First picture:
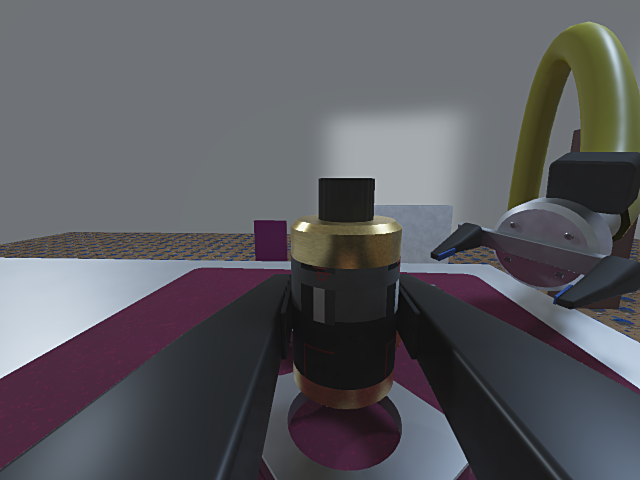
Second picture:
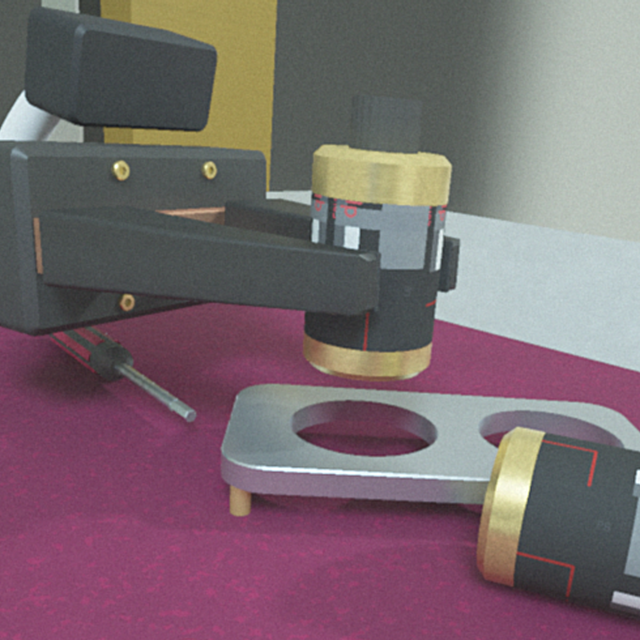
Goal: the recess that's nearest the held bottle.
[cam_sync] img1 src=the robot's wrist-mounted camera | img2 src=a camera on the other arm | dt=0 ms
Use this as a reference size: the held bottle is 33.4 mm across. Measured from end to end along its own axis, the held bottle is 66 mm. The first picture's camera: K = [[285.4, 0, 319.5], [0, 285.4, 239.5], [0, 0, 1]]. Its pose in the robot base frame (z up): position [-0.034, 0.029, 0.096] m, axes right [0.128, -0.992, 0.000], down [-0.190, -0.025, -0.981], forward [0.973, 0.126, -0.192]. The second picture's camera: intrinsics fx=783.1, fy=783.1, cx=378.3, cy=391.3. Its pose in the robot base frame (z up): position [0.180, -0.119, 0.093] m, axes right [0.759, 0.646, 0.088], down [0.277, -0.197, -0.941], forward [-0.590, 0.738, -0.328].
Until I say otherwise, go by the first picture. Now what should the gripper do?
It's lined up and straight, so guide it straight in.
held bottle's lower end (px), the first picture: x=342, y=376
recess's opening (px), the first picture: x=343, y=415
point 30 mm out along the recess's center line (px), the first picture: x=345, y=338
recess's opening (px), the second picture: x=364, y=425
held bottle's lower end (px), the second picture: x=365, y=363
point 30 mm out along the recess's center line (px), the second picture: x=373, y=317
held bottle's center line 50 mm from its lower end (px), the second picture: x=382, y=167
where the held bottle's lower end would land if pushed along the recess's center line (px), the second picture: x=360, y=423
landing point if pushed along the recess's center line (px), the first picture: x=341, y=419
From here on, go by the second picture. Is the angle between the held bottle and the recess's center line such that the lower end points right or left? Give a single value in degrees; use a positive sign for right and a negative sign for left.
0
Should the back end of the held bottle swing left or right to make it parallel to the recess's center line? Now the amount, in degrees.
0°
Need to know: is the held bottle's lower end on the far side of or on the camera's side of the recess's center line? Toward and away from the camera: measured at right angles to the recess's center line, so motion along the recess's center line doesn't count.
far side
